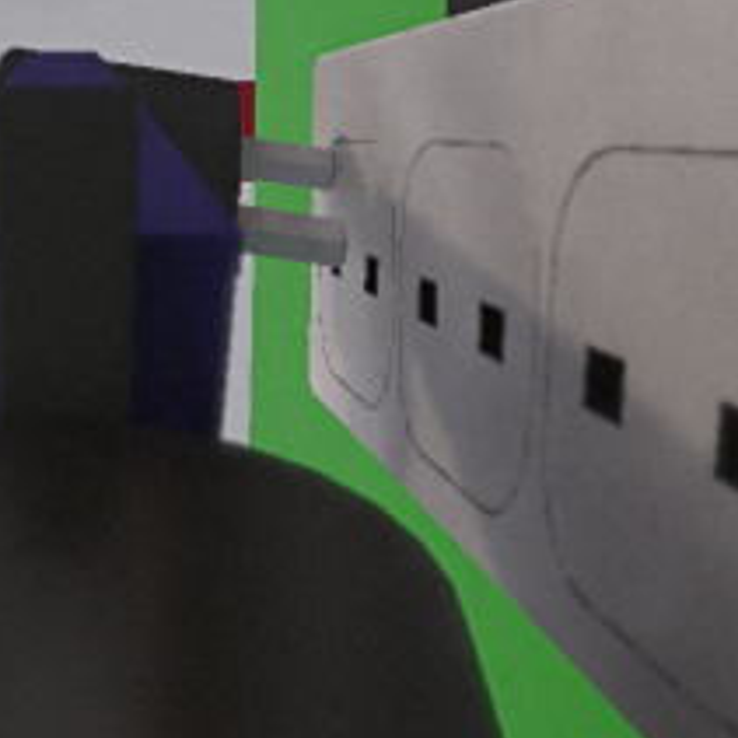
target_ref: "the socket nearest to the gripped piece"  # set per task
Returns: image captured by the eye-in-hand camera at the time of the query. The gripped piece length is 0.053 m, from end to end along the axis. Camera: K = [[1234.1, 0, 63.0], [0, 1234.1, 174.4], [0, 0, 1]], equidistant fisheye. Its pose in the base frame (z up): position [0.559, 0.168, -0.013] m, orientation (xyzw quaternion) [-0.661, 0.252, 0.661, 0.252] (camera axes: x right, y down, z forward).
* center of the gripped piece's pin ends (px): (339, 205)
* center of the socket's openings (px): (352, 266)
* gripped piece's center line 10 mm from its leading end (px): (271, 194)
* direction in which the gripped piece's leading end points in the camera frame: [0.99, 0.15, -0.06]
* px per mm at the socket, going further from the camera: 1.6
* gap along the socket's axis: 2 mm
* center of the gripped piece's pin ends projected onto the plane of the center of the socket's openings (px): (352, 205)
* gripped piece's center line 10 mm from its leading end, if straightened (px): (271, 205)
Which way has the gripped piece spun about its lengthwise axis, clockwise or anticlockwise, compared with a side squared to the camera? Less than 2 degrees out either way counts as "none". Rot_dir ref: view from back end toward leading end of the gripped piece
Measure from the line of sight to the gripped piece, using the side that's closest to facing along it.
clockwise
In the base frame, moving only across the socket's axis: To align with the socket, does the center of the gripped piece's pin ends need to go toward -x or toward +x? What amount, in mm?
6 mm -x
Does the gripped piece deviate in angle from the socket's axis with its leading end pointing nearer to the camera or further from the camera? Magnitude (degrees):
3 degrees nearer
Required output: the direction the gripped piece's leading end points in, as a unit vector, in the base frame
[-0.05, -0.16, -0.99]
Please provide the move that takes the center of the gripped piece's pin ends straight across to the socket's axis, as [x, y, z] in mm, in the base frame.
[-5.7, -6.8, 0.0]
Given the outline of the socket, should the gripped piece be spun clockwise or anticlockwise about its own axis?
anticlockwise
